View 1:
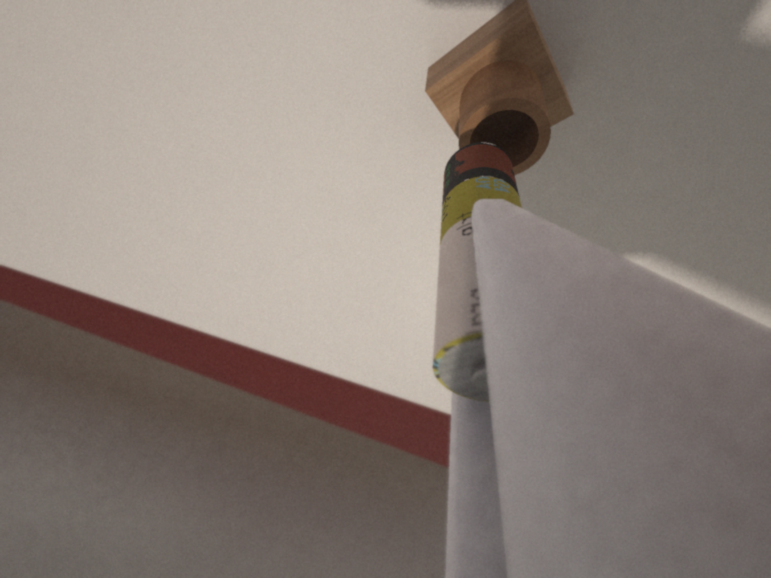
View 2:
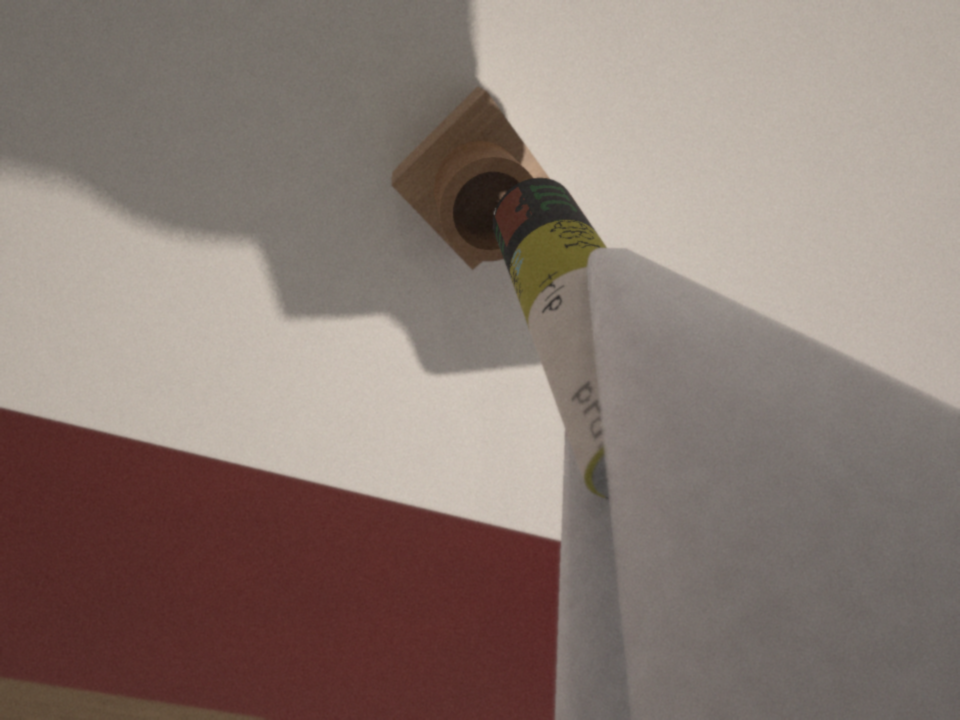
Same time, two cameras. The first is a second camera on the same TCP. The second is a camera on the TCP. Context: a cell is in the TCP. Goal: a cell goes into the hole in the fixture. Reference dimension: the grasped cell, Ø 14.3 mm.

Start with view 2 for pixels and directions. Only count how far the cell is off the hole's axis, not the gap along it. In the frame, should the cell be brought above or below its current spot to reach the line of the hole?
Below
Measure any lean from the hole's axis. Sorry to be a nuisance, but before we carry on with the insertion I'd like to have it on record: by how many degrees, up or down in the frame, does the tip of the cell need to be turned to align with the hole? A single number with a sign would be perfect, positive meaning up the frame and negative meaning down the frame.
-9.9°
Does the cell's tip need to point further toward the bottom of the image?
Yes
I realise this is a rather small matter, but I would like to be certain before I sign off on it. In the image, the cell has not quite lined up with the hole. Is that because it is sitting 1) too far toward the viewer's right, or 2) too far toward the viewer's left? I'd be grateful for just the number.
1
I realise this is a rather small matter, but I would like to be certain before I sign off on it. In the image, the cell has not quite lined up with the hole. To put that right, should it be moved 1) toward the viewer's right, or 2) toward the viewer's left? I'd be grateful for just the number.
2
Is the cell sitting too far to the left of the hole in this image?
No
